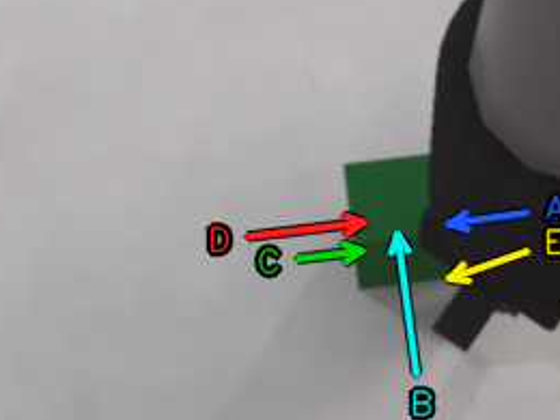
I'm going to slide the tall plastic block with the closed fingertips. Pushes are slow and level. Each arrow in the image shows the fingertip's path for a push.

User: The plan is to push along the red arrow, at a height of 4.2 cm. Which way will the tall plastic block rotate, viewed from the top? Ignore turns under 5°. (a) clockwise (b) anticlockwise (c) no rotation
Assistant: c
